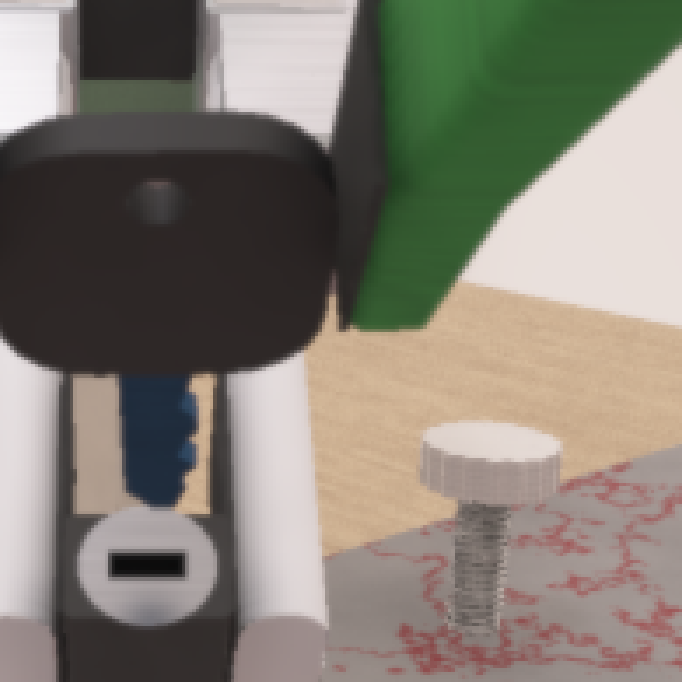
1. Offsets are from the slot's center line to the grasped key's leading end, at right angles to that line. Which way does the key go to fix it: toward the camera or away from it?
Toward the camera, 0.8 mm.

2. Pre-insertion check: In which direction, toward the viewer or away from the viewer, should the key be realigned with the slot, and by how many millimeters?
Toward the viewer, 0.8 mm

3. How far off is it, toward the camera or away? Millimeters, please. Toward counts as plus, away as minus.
-0.8 mm

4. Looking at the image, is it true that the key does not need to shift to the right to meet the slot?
Yes

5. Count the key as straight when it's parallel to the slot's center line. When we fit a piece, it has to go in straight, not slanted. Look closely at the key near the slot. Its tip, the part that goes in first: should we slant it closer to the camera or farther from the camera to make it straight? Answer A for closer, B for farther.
A

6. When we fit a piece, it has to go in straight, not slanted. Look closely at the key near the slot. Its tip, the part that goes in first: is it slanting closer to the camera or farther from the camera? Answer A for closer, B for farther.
B

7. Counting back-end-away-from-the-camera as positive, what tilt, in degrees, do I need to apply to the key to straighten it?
2 degrees

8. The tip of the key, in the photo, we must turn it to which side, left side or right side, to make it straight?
left

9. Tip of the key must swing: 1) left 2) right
1

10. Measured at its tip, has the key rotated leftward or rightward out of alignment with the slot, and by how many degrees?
Rightward, 2°
